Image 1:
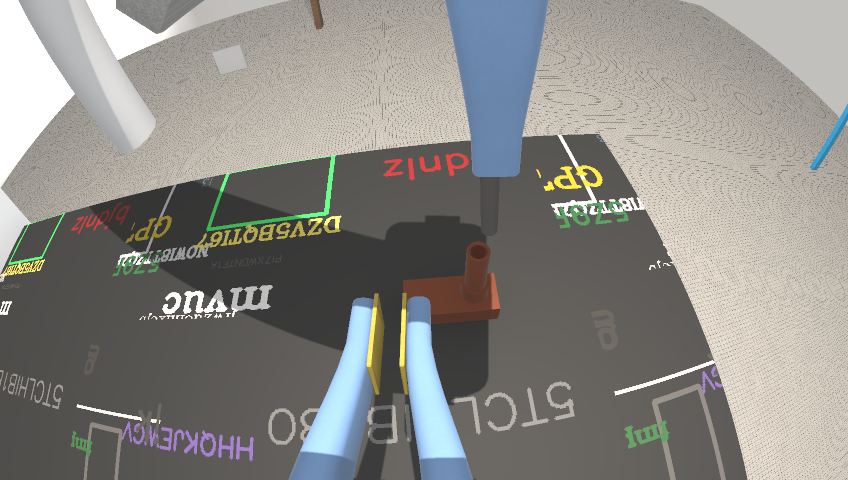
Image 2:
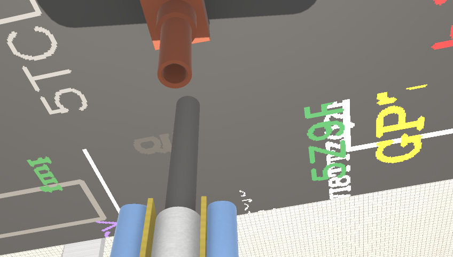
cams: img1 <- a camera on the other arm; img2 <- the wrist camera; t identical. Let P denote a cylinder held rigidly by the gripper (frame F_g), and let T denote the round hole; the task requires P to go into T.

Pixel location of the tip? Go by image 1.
(489, 229)
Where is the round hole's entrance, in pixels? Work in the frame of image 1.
(478, 251)
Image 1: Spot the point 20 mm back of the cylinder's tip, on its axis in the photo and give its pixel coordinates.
(489, 201)
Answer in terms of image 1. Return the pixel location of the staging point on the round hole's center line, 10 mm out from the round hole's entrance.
(479, 238)
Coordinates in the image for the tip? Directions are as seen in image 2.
(188, 105)
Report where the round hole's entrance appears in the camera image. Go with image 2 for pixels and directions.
(174, 74)
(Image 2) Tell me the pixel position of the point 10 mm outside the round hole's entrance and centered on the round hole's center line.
(174, 92)
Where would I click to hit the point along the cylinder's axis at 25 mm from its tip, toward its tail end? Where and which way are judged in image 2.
(184, 155)
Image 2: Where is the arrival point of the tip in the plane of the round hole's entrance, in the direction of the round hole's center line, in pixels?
(188, 84)
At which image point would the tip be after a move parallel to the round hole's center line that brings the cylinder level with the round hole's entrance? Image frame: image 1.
(487, 244)
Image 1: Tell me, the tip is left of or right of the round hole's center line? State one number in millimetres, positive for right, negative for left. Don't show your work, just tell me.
3.9
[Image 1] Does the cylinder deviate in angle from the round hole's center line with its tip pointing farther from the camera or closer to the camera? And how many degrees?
2.6° farther
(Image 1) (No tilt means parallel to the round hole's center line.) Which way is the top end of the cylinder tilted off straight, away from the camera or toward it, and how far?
Toward the camera, 2.6 degrees
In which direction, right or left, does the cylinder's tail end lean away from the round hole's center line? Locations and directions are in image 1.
left
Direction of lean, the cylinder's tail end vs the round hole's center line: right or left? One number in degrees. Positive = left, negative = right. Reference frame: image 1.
3.5
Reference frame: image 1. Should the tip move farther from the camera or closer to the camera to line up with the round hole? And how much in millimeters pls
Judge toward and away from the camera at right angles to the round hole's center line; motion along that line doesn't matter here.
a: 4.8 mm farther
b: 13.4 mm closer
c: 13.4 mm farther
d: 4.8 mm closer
d
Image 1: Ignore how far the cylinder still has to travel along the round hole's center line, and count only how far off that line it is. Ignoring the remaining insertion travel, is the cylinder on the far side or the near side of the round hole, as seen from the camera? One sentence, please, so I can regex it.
It is on the far side.
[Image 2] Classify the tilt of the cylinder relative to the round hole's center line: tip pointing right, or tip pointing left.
right
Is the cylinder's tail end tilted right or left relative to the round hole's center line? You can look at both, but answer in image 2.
left
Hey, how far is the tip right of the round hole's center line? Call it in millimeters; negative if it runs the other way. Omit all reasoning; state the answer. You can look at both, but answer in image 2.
4.8
